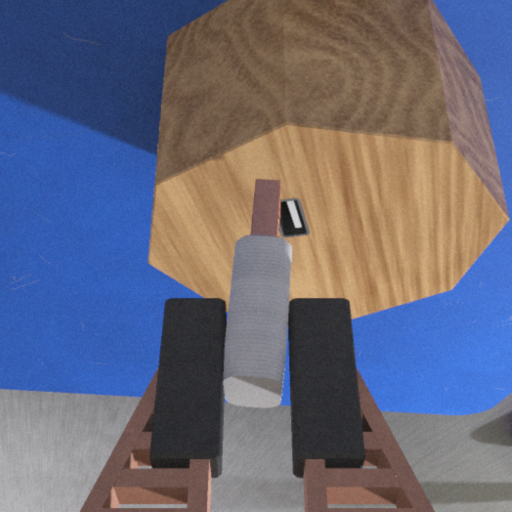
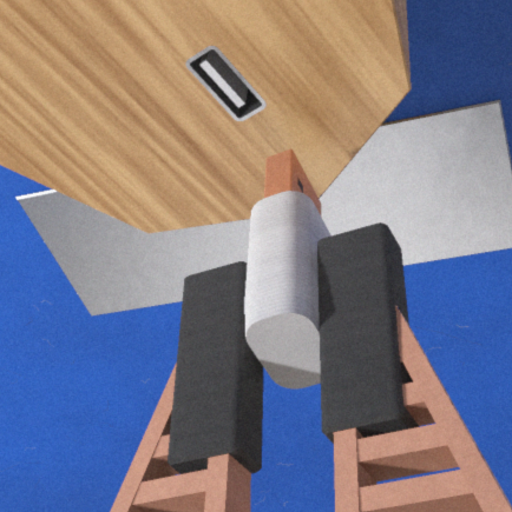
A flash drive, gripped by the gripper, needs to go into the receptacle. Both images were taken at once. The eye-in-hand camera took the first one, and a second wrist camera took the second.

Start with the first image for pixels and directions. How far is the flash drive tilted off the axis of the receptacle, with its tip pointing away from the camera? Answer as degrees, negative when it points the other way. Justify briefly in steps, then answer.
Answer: Tip at [268, 198]
30 mm back along its center line: [255, 352]
If it were straight, that would be at [269, 351]
The difference has a component of 1.2 px away from the camera
At about 2.58 px/mm, that's 1.2 / 2.58 = 0.5 mm
Its rear end leans asin(0.5 / 30) = 1° that way, so its tip points toward the camera
Answer: -1

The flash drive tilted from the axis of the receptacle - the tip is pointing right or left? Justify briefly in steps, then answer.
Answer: Tip at [268, 198]
30 mm back along its center line: [255, 352]
If it were straight, that would be at [269, 351]
The difference has a component of 13.7 px left
At about 6.27 px/mm, that's 13.7 / 6.27 = 2.2 mm
Its rear end leans asin(2.2 / 30) = 4° that way, so its tip points right
Answer: right

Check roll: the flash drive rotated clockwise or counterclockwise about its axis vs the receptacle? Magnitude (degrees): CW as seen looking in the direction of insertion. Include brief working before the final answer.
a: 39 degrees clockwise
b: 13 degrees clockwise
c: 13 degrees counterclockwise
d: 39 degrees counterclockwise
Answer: Across its tip, its midline runs from [255, 197] to [280, 199]
Matched to the receptacle, that would run from [255, 199] to [280, 197]
So it's rolled about 13° clockwise
Answer: b

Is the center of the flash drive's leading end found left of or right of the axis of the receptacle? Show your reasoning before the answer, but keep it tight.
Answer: Tip at [268, 198], receptacle at [290, 218]
Gap along the axis ≈ 6.9 mm
Pushed straight in, it lands at [267, 168]
Its miss has a component of 21.5 px left
Scale that way ≈ 5.16 px/mm
Offset = 21.5 / 5.16 = 4.2 mm
Answer: left

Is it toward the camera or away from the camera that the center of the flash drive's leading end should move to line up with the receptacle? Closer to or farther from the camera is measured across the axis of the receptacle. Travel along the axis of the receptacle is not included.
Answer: away

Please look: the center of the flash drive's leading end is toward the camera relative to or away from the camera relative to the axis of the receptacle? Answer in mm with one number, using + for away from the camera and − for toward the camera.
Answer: -16.7
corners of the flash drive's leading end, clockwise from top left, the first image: [255, 177], [281, 179], [279, 217], [255, 216]
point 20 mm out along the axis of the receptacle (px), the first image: [292, 305]
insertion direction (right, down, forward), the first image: [0.00, -0.86, 0.51]
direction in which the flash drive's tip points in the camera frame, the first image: [0.07, -0.87, 0.49]
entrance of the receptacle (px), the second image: [226, 84]
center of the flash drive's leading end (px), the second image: [294, 180]
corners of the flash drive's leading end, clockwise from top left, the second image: [265, 157], [292, 147], [322, 203], [296, 212]
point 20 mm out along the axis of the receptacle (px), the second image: [208, 163]
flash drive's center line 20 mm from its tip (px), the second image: [293, 264]
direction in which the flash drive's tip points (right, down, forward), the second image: [0.01, -0.62, 0.78]
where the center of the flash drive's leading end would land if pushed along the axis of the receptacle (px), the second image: [297, 154]
